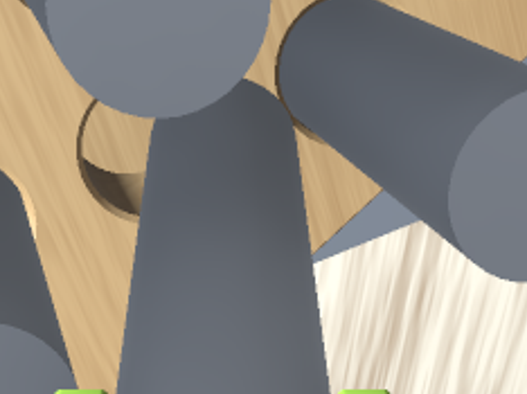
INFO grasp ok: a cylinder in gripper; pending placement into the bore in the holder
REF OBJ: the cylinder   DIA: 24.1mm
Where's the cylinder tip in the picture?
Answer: [223, 147]

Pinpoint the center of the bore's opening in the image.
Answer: [155, 148]

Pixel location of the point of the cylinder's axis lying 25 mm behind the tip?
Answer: [223, 208]

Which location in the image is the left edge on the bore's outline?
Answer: [82, 152]

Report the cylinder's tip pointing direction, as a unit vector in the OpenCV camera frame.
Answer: [0.00, -0.53, 0.85]

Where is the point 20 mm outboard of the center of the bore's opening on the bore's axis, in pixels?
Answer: [176, 178]

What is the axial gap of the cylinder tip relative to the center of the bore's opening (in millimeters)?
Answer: 10.4 mm

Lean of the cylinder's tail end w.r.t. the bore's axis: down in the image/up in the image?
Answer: down

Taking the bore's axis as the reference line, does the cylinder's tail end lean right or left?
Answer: left

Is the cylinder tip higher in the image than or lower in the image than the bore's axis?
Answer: higher

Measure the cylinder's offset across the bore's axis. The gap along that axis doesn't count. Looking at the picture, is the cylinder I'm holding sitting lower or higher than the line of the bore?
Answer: higher

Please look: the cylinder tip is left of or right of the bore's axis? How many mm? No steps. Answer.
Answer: right, 9.6 mm

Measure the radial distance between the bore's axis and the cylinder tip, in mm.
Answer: 9.9 mm
